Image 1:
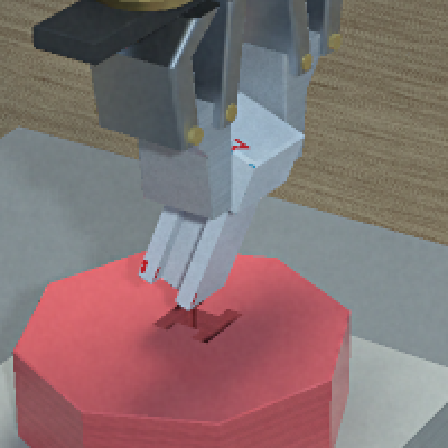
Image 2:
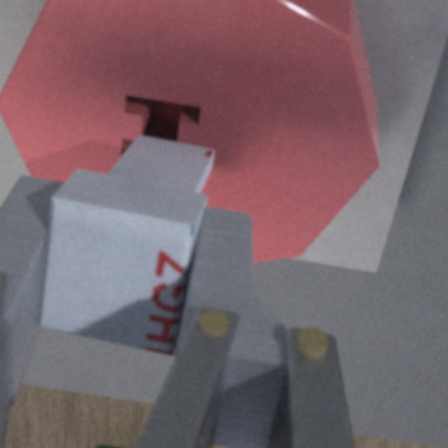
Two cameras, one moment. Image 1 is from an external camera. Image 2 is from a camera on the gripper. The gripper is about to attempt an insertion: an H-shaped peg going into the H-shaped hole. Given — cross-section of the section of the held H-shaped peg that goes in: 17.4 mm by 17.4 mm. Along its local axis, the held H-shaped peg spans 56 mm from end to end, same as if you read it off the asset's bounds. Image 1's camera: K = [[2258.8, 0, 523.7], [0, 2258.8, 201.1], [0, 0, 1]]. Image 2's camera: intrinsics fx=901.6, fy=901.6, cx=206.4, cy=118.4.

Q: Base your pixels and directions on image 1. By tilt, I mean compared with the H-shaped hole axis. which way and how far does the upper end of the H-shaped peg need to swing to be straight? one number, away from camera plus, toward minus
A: +9°
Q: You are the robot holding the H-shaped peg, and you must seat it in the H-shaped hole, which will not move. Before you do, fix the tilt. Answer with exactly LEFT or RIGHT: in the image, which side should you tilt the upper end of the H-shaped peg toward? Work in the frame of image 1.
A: LEFT
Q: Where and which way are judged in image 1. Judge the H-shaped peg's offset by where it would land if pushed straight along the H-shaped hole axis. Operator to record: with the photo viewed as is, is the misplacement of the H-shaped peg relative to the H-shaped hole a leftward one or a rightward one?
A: Leftward
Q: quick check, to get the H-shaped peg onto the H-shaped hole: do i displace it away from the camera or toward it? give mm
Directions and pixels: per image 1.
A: away from the camera, 3.4 mm
